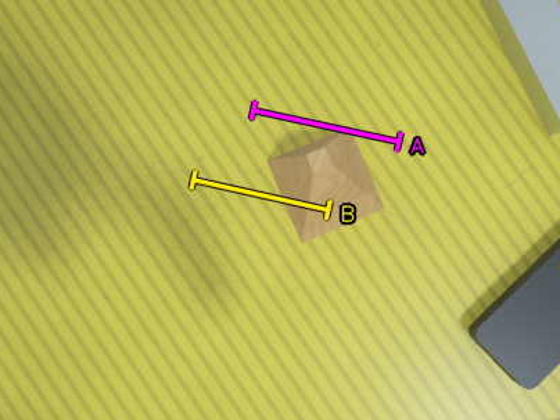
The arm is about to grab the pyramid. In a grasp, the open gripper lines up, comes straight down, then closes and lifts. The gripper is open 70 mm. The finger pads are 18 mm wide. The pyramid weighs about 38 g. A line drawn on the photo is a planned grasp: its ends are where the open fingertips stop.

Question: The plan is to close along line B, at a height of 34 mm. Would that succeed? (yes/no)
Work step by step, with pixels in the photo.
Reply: Open fingertips: (193, 179) and (328, 210)
Way in: a finger hits the pyramid at (332, 192).
Answer: no
